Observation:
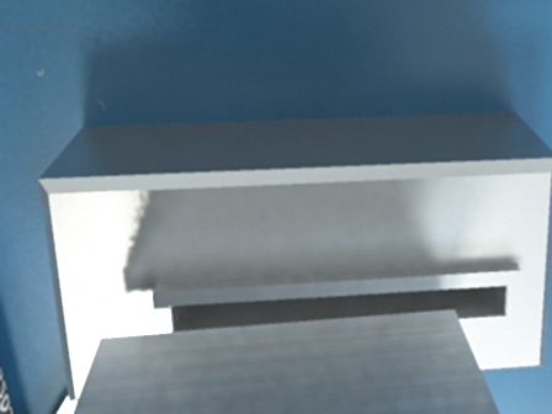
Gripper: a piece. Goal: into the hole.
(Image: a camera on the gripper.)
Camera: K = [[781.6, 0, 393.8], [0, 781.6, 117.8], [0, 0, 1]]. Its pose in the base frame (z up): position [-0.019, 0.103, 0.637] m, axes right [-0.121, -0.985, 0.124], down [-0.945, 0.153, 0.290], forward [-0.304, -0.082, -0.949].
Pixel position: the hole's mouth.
(343, 311)

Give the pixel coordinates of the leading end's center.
(283, 335)

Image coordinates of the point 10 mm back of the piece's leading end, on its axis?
(285, 375)

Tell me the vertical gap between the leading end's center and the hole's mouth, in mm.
5.9

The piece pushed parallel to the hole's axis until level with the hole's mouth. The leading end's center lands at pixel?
(284, 315)

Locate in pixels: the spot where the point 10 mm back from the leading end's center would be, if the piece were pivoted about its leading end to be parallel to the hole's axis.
(283, 375)

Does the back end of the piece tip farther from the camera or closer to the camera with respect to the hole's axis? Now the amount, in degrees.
0 degrees

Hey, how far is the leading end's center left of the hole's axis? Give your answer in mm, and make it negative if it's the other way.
9.3

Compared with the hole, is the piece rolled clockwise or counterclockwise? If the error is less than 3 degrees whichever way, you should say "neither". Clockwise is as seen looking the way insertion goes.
neither

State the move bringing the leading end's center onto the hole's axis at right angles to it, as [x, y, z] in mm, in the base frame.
[-1.1, -9.3, 0.0]

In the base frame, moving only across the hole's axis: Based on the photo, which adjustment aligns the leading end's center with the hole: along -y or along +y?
-y

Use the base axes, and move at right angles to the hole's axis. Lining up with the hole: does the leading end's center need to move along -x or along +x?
-x

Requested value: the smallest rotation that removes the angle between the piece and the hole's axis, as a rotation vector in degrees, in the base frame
[-2, 0, 0]
